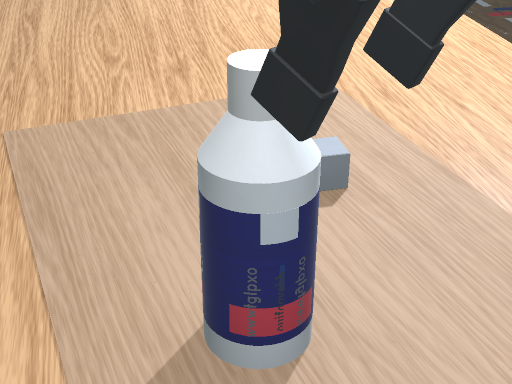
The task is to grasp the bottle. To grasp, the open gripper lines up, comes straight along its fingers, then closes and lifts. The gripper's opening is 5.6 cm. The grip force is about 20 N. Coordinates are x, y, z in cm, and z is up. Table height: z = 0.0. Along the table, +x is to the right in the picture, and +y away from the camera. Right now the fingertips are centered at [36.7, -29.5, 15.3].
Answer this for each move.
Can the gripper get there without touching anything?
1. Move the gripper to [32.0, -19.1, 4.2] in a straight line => No.
